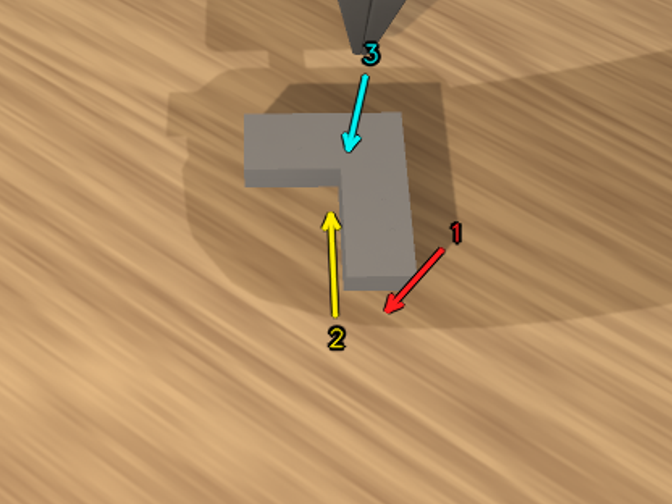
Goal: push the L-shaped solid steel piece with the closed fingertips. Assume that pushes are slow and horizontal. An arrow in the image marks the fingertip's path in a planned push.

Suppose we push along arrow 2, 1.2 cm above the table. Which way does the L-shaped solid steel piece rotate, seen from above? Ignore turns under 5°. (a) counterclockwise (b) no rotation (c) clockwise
b
